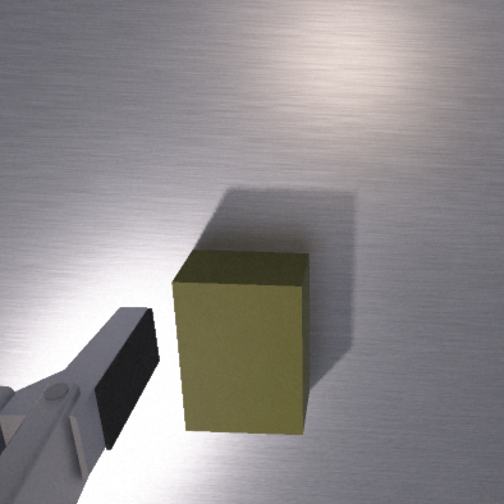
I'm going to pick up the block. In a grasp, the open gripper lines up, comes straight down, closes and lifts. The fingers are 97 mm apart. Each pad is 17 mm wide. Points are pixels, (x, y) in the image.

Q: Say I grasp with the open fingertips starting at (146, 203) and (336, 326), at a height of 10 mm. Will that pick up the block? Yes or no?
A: No
